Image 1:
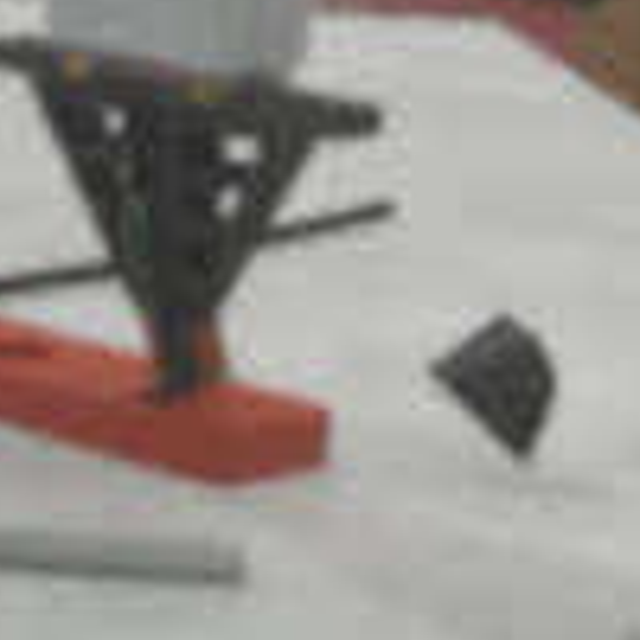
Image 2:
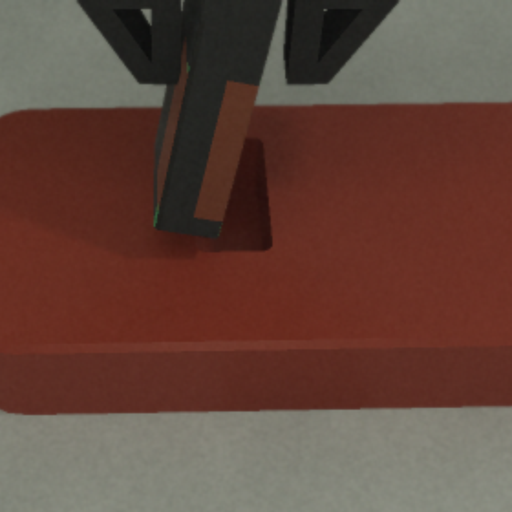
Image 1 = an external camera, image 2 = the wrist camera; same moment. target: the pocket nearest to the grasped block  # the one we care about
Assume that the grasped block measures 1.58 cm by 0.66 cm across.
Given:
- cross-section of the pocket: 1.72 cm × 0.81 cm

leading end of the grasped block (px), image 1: (194, 386)
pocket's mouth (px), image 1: (168, 393)
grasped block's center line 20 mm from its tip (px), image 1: (173, 290)
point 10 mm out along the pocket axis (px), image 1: (171, 344)
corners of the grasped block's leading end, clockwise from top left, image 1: (156, 398), (210, 373), (233, 374), (179, 399)
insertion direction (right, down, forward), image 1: [-0.07, 0.98, 0.18]
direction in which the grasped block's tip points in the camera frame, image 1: [0.21, 0.96, 0.18]
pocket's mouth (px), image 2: (230, 192)
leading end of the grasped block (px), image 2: (184, 191)
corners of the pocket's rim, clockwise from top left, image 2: (191, 138), (262, 137), (273, 251), (196, 252)
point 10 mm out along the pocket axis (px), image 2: (234, 119)
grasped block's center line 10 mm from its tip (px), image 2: (204, 106)
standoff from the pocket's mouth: 2.2 mm
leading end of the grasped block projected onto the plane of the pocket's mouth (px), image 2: (184, 206)
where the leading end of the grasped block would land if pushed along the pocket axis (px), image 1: (194, 396)

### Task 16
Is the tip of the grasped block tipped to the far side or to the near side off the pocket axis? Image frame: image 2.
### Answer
near side

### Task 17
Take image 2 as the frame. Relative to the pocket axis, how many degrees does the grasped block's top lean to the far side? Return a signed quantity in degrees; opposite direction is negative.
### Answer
11

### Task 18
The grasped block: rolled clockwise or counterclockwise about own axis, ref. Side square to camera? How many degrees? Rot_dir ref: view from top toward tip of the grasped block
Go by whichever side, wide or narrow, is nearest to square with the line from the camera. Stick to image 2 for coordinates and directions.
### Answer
8° counterclockwise

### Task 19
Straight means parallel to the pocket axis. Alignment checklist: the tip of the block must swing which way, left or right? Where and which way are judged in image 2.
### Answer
right

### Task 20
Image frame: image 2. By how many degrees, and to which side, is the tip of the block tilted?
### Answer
11° to the left

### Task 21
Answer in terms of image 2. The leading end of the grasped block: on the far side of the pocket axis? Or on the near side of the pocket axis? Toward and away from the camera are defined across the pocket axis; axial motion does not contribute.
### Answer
near side

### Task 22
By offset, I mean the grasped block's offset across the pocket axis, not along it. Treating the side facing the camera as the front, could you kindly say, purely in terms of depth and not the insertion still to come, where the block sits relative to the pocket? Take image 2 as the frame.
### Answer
In front of it

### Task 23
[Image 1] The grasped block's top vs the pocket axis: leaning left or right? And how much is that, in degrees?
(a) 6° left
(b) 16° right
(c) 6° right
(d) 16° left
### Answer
d

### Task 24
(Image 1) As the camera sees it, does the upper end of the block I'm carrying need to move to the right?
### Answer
Yes

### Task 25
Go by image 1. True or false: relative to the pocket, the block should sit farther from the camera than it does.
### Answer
True

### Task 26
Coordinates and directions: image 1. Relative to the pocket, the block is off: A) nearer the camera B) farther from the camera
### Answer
A
